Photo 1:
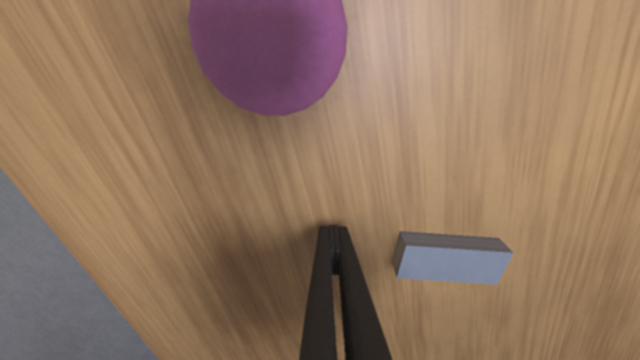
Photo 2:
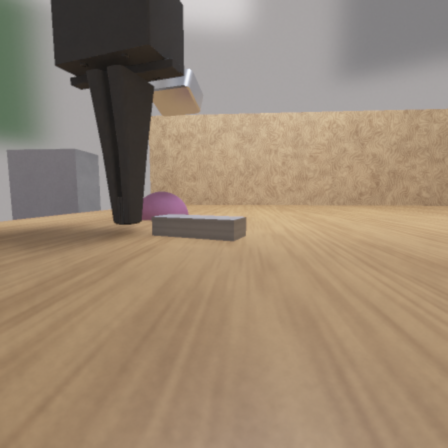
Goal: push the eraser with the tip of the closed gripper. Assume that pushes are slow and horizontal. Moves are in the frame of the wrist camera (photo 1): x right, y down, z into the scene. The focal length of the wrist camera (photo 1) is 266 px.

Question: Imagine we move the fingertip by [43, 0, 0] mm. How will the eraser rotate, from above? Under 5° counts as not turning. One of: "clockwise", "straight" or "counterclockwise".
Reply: clockwise

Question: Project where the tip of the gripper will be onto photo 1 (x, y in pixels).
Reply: [414, 235]

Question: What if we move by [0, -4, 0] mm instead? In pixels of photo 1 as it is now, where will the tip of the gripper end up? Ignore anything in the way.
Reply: [332, 228]

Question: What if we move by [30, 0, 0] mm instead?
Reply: [390, 236]
